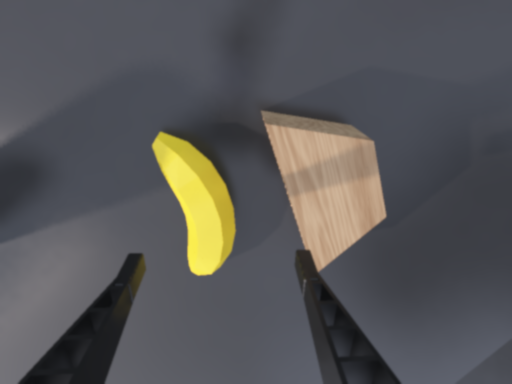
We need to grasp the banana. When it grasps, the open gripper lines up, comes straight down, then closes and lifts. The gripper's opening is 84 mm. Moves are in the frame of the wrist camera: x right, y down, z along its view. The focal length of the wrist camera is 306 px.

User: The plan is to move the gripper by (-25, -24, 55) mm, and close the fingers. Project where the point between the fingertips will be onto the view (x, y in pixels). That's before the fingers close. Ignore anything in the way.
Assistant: (196, 210)

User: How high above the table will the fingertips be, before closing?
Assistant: 12 mm

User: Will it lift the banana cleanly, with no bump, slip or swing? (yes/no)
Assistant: yes

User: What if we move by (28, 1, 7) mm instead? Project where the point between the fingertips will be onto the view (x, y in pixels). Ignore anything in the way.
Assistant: (271, 258)

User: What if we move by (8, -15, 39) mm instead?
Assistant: (238, 226)

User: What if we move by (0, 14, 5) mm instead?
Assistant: (222, 281)

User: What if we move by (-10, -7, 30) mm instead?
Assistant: (210, 239)

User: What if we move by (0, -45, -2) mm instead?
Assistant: (220, 179)

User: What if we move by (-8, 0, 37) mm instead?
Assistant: (215, 247)

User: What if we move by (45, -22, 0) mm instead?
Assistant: (300, 220)

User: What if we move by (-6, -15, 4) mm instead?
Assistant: (211, 231)
